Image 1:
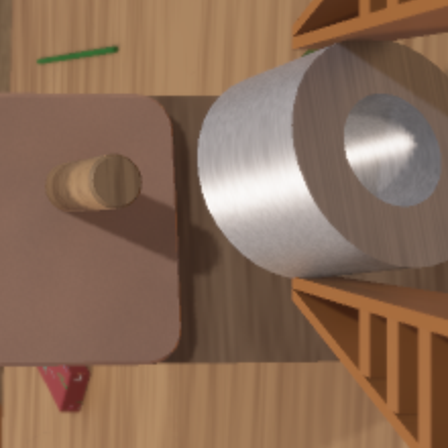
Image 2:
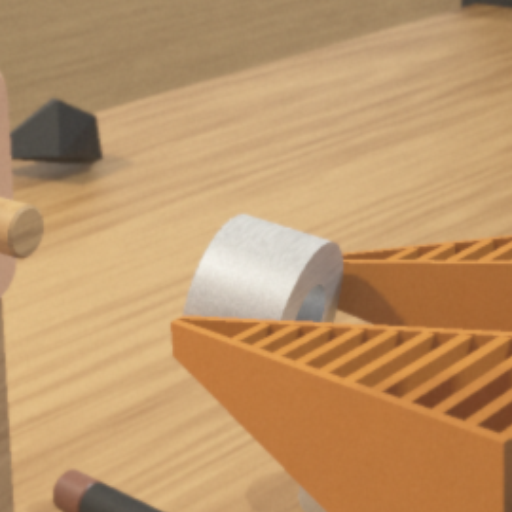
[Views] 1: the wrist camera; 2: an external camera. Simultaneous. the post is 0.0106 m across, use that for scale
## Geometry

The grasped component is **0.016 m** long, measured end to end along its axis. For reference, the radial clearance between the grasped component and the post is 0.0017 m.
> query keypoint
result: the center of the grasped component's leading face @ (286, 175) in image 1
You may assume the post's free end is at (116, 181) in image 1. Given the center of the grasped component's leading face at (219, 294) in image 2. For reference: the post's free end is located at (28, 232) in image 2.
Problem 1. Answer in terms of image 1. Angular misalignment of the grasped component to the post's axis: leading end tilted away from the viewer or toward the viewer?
Toward

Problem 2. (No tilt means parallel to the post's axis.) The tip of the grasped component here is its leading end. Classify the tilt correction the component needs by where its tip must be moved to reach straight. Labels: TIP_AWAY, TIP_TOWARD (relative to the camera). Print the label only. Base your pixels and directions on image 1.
TIP_AWAY

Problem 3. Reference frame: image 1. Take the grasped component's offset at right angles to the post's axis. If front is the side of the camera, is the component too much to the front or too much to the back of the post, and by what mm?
Too much to the back, 1.3 mm.

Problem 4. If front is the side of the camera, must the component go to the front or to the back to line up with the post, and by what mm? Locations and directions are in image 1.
To the front, 1.3 mm.

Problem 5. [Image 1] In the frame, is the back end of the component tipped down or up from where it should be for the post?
up

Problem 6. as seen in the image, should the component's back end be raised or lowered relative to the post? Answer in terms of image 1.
it should be lowered.
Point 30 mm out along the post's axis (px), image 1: (211, 169)
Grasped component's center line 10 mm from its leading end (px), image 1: (349, 159)
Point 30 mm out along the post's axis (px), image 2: (156, 264)
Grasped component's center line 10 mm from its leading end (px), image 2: (273, 313)
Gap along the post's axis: 44.7 mm
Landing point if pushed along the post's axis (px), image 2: (21, 243)
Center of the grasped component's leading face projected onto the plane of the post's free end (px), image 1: (125, 191)

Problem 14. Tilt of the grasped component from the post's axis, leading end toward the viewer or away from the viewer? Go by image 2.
Toward

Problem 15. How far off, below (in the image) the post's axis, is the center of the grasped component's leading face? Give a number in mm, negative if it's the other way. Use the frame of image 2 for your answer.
2.3

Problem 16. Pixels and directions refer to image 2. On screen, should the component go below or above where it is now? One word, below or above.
above
